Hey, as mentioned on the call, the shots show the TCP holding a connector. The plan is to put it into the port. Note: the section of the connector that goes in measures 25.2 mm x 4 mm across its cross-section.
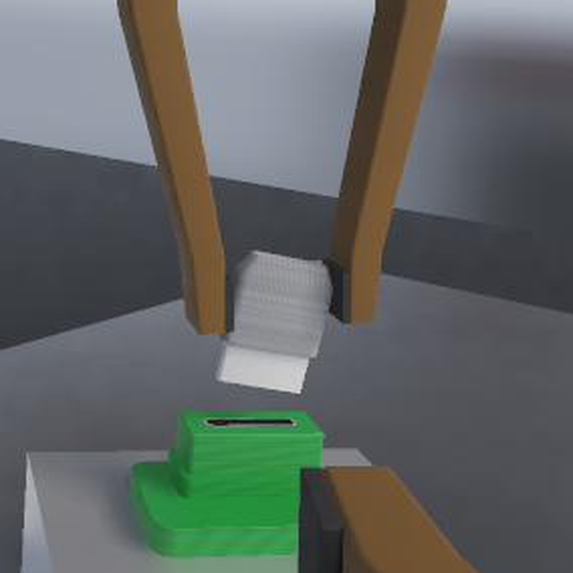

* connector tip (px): [258, 385]
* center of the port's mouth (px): [250, 422]
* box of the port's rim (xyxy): [205, 418, 295, 425]
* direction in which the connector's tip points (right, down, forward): [-0.22, 0.96, 0.16]
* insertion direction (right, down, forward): [-0.07, 0.98, 0.20]
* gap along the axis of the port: 12.9 mm
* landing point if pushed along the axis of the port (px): [254, 427]
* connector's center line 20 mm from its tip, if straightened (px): [264, 318]
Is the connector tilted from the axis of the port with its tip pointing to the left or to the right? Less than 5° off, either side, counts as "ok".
left
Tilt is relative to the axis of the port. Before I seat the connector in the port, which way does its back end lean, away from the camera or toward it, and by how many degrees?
Away from the camera, by 3 degrees.
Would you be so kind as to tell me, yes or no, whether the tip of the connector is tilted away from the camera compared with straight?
No
